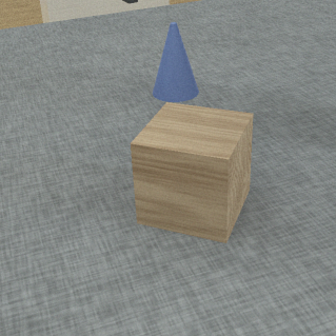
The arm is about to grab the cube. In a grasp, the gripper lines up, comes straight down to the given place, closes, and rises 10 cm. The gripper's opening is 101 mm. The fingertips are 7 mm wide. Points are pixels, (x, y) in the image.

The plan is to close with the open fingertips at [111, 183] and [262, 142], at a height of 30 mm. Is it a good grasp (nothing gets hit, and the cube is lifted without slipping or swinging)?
Yes
